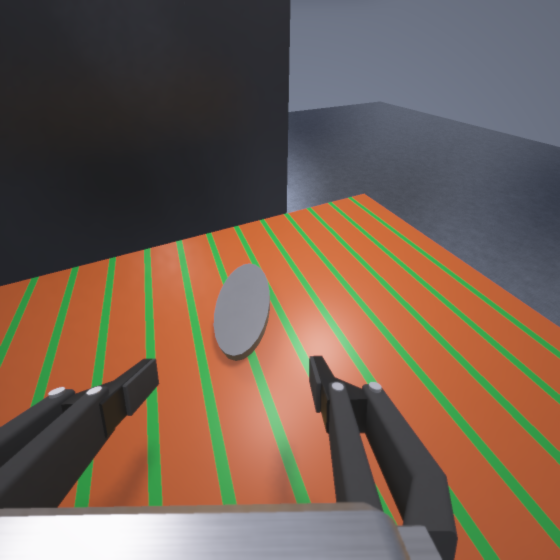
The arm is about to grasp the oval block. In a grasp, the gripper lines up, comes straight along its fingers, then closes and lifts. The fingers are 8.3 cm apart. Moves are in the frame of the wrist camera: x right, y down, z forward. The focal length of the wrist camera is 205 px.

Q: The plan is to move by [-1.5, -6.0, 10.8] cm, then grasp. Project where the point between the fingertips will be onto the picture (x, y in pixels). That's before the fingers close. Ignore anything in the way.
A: [242, 270]

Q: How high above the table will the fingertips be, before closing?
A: 2.8 cm

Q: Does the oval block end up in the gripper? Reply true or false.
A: false

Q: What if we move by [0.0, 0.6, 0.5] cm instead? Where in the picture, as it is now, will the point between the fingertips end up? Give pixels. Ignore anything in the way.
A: [235, 377]

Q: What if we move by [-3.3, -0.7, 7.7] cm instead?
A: [216, 326]

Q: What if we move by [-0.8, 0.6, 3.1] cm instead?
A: [232, 359]

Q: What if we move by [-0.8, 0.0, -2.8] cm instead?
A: [198, 400]
